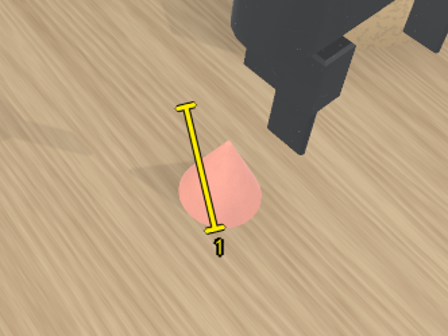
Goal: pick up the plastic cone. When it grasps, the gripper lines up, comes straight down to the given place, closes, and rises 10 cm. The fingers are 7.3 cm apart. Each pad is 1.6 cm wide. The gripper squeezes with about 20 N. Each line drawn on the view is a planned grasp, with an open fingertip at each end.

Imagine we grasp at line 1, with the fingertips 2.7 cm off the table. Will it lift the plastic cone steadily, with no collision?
No
